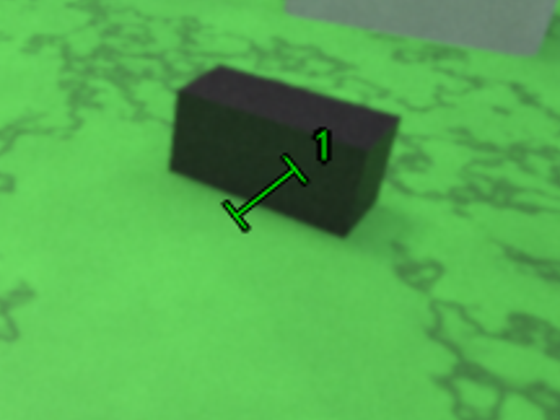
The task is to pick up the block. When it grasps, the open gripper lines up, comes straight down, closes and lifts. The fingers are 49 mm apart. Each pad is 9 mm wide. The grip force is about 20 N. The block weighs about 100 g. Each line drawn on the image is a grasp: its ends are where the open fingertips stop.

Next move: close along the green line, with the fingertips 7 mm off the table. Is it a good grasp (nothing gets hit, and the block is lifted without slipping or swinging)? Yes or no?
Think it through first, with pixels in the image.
Open fingertips: [235, 215] and [294, 169]
Way in: a finger hits the block at [302, 92].
Answer: No
